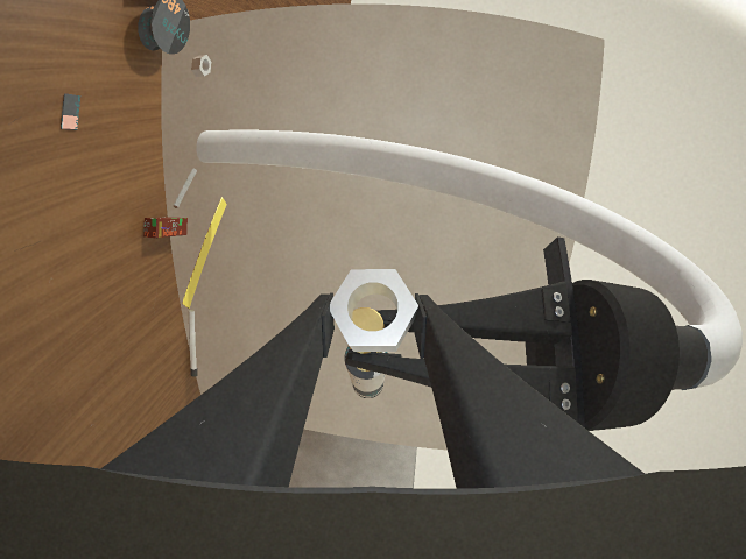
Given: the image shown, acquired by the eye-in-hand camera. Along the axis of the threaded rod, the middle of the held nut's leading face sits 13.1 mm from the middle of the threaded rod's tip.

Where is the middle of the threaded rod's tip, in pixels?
[364, 325]

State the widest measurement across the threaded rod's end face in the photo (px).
37

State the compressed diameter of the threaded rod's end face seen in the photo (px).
35

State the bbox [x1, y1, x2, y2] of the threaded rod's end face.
[345, 308, 382, 343]

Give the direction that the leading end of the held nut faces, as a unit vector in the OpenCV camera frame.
[0.06, 0.32, 0.94]

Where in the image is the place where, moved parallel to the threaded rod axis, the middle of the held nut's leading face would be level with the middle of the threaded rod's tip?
[374, 326]

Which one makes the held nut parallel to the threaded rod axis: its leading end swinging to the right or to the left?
Left

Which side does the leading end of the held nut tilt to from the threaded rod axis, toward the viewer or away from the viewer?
Away

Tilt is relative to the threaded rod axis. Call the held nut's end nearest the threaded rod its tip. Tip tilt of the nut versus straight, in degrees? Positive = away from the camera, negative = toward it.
+5°

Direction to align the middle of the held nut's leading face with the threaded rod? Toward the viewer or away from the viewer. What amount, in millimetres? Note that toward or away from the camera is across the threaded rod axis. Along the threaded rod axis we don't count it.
1 mm away

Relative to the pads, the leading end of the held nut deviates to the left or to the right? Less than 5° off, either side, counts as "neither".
neither
